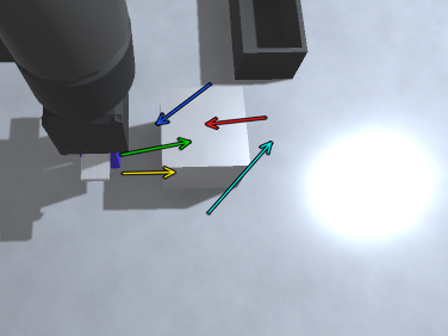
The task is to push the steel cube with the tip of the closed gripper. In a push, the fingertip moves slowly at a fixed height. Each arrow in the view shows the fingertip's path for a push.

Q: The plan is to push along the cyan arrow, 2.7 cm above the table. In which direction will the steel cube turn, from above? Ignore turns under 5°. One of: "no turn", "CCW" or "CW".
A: CCW
